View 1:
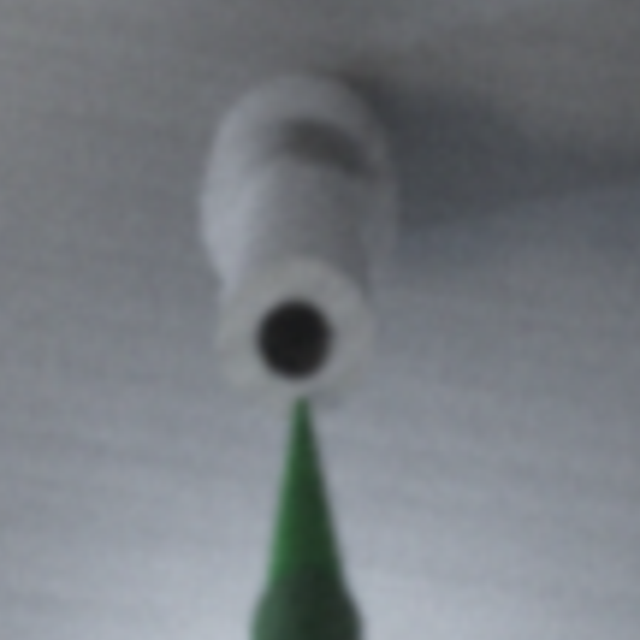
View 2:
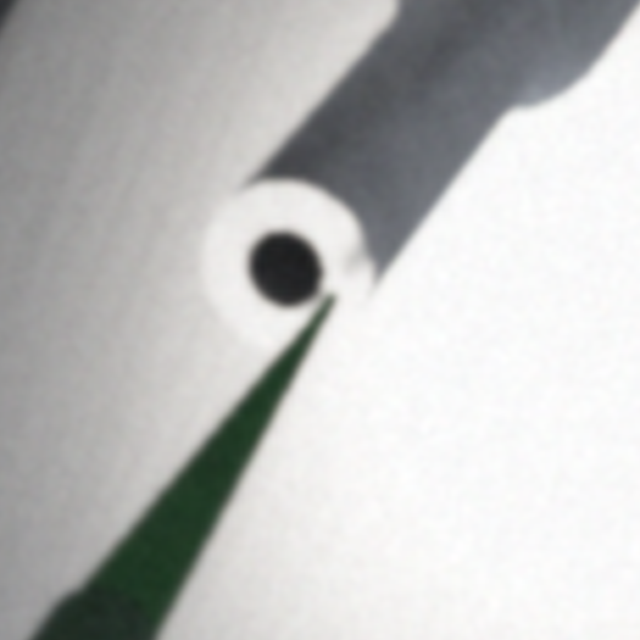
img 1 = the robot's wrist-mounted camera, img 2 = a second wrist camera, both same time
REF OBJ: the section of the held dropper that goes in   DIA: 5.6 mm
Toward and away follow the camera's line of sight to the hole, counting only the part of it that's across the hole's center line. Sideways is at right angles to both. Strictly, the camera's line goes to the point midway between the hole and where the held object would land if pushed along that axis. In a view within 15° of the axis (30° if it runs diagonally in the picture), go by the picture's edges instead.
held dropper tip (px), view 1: [301, 403]
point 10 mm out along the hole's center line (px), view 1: [294, 372]
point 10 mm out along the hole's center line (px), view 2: [232, 334]
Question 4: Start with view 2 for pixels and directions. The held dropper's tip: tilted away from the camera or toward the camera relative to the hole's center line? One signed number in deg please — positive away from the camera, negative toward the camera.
1
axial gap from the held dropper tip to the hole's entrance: 2.0 mm
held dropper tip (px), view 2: [333, 297]
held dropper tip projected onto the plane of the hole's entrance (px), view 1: [301, 396]
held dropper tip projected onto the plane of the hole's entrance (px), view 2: [343, 284]
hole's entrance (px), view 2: [285, 269]
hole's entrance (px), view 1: [295, 340]
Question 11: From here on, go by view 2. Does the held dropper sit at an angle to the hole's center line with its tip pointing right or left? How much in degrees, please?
2 deg left
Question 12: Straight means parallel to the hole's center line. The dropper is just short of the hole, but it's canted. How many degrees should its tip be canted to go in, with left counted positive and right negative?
-2°
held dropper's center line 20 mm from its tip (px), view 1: [303, 491]
